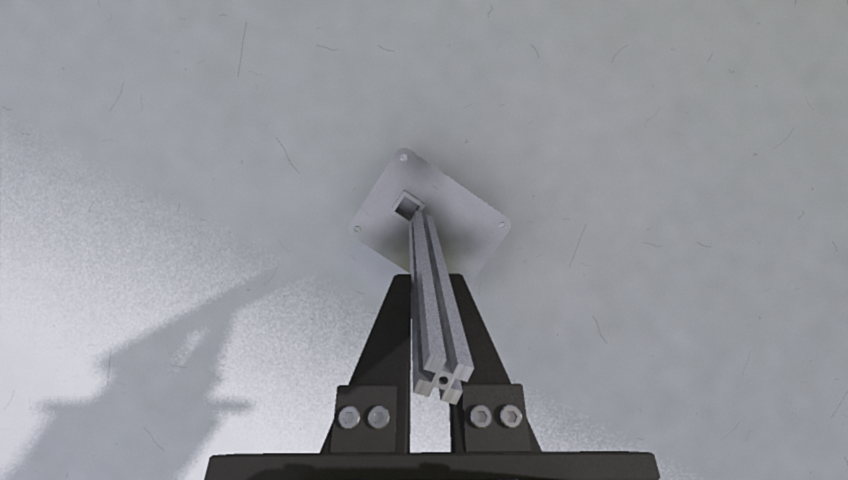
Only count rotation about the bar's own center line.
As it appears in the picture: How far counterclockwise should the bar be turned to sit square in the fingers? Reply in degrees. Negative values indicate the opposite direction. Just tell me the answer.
22
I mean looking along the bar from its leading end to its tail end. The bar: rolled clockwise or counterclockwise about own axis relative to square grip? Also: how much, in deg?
counterclockwise, 22°
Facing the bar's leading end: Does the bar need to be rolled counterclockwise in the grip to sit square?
no
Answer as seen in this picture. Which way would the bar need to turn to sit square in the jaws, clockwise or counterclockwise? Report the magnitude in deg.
counterclockwise, 22°
